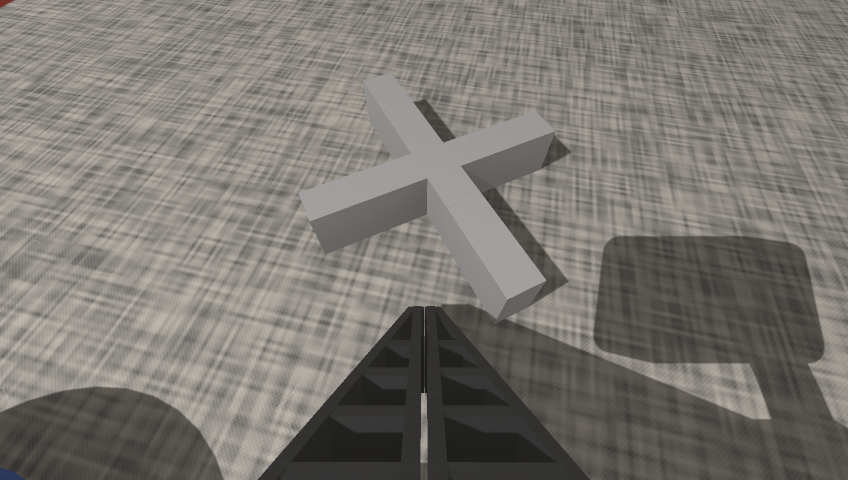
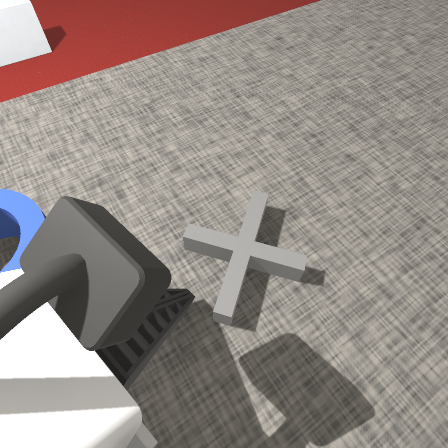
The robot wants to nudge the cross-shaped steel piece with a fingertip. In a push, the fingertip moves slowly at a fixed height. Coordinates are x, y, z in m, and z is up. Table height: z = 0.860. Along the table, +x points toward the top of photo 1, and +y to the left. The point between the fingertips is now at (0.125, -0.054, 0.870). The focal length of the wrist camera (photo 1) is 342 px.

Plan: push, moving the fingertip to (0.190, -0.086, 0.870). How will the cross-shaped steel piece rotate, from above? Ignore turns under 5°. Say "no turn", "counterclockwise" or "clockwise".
counterclockwise

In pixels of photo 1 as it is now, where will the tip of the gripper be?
(497, 181)
